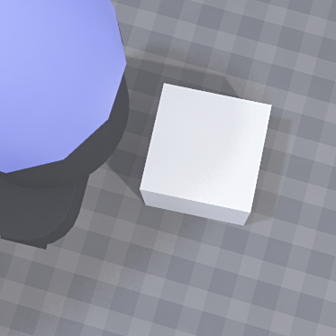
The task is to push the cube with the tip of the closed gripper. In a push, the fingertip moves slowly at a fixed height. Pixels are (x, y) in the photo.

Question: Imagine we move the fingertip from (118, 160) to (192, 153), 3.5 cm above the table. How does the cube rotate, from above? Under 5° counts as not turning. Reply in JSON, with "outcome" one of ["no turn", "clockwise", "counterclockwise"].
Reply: {"outcome": "no turn"}
